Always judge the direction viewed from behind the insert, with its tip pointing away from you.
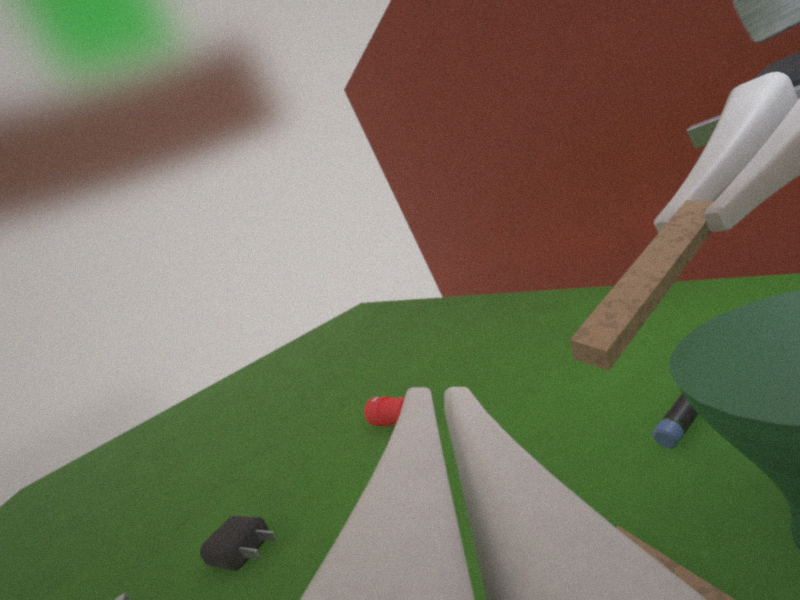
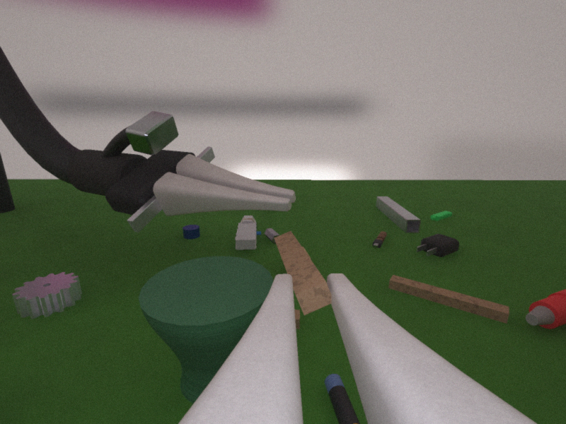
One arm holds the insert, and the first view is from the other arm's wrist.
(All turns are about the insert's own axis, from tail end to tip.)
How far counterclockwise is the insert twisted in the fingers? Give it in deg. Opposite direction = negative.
21
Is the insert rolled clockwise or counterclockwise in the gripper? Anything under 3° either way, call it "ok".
counterclockwise
